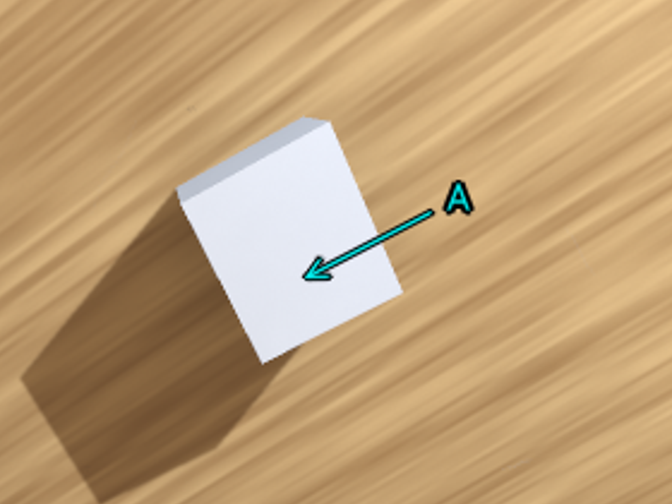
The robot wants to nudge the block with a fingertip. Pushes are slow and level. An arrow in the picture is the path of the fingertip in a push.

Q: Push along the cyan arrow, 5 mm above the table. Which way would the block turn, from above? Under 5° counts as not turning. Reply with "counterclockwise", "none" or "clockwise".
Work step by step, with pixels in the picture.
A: The push goes from (430, 212) to (306, 277).
In the picture, it goes mostly left.
The center of mass is at (283, 237). Projected to the push's height, it's at (276, 229).
The push's line passes below the center of mass.
Pushing left, below the center of mass, turns it clockwise.
Answer: clockwise
